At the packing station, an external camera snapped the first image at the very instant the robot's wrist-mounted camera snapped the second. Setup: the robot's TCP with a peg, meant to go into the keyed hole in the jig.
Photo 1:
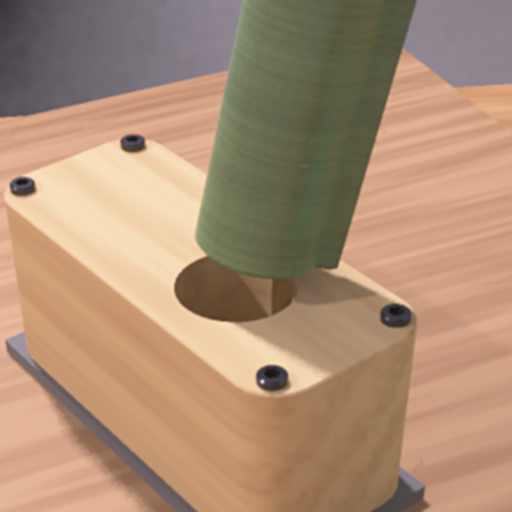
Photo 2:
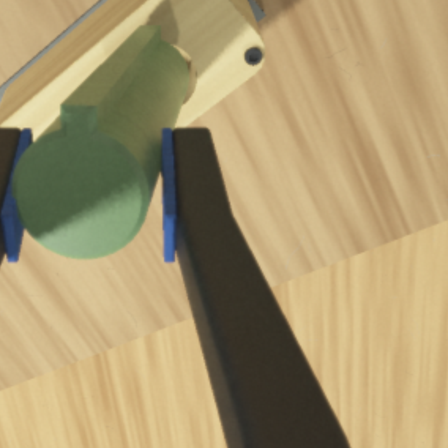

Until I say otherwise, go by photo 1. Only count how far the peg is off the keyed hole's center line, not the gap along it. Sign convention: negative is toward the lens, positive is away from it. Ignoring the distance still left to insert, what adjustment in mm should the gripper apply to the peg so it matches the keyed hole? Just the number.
-2.6
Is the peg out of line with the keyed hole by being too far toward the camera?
No
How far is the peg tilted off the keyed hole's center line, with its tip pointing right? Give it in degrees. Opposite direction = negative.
-12
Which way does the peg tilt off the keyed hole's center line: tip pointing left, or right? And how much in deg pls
Left, 12 degrees
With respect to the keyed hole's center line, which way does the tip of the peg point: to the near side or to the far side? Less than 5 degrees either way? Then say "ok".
Near side
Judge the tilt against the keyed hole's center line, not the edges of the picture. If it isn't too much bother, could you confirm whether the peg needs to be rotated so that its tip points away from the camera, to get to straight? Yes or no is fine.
Yes
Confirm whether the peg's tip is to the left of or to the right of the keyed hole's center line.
Right
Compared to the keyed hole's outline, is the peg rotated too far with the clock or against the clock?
with
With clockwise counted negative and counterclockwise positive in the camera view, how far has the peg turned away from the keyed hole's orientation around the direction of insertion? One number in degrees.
-41°
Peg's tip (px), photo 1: x=254, y=250
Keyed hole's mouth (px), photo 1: x=236, y=285
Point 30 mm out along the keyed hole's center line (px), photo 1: x=236, y=141
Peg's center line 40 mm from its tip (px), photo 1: x=306, y=39
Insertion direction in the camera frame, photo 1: [0.06, 0.71, 0.70]
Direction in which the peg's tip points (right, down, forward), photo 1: [-0.16, 0.76, 0.63]
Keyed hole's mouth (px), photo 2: x=159, y=78
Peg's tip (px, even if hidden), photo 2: x=150, y=76
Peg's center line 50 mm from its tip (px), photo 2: x=127, y=114
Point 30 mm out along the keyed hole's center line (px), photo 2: x=160, y=120
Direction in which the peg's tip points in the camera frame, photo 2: [0.12, -0.28, 0.95]
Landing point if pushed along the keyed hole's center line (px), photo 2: x=150, y=68
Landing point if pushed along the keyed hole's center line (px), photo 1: x=254, y=277
